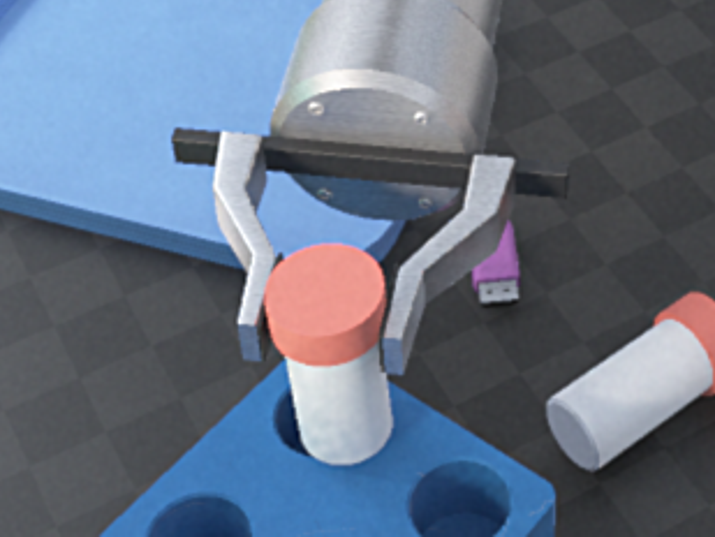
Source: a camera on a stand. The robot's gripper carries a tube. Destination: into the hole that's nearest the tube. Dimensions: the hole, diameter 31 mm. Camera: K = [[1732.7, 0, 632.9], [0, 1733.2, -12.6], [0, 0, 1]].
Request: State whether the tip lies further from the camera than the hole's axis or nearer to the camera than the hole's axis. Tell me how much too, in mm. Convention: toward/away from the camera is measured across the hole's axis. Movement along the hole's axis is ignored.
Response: 7.9 mm nearer

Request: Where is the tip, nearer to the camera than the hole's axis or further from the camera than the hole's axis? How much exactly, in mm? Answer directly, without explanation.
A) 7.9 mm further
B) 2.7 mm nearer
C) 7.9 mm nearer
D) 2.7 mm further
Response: C

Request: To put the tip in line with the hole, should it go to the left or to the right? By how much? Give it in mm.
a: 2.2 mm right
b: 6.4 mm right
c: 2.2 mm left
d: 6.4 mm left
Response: d

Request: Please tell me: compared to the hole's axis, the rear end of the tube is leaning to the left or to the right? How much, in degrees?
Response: 1° left

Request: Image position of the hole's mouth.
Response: [324, 413]

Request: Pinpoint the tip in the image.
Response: [346, 427]

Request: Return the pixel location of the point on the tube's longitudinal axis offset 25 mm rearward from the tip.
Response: [339, 379]

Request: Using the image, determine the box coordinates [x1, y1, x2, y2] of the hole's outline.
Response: [275, 374, 373, 455]

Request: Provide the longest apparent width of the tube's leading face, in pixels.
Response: 83

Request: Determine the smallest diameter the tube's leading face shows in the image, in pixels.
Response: 67

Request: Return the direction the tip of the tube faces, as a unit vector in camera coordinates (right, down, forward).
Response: [-0.01, 0.76, 0.65]

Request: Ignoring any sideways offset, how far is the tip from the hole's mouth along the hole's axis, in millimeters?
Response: 1.6 mm

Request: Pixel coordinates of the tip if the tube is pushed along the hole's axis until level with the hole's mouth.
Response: [347, 430]

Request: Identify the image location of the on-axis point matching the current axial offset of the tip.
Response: [324, 410]

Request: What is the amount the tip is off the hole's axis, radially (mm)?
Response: 10.2
